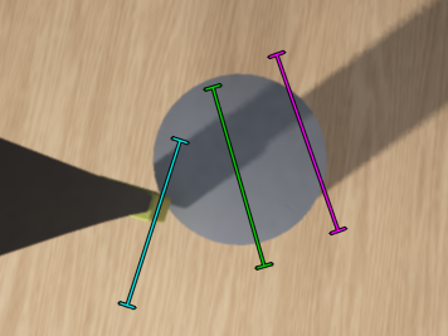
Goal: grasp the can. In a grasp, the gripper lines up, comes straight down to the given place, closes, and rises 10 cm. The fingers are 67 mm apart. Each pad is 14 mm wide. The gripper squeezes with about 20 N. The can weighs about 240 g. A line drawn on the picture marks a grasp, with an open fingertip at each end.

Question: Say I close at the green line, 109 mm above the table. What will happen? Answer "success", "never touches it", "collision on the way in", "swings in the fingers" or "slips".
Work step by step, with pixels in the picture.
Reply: Open fingertips: (212, 87) and (264, 266)
Way in: clear.
The fingers overlap it by 25 mm from their tips.
Width at the pads: 52 mm
Once gripped, the pads press on it head-on.
Weight: about 240 g
Center of mass: (243, 181), 2 mm horizontally from the middle of where it's gripped
The pads can hold that.
Answer: success
